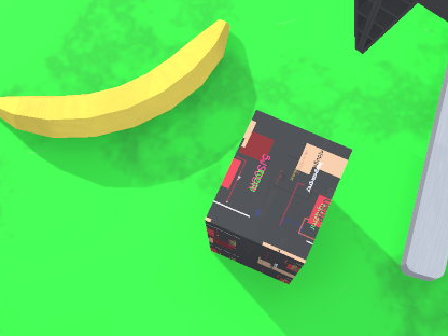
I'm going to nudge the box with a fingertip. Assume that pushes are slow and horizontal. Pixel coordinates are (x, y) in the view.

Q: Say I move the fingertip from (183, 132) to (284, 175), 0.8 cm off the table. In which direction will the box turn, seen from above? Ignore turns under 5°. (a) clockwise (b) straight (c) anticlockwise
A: a
